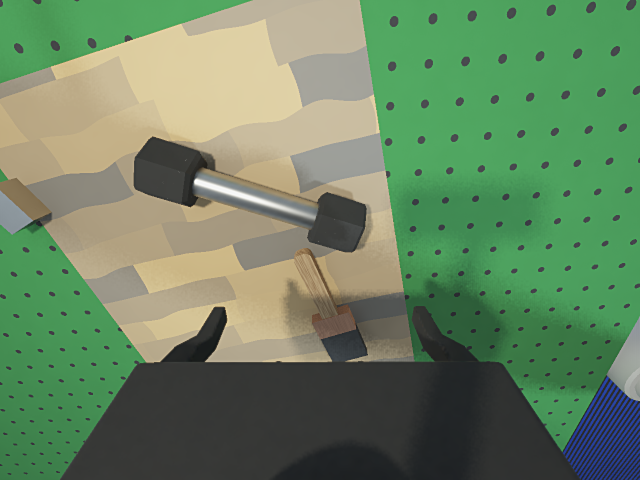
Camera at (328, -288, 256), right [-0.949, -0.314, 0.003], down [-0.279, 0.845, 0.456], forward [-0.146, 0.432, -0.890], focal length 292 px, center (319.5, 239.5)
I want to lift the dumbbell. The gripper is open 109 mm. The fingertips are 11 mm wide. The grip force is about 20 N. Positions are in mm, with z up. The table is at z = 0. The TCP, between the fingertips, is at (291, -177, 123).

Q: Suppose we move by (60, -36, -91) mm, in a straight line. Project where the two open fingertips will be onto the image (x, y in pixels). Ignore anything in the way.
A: (191, 181) and (331, 181)

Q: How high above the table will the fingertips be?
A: 33 mm

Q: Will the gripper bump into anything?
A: Yes.
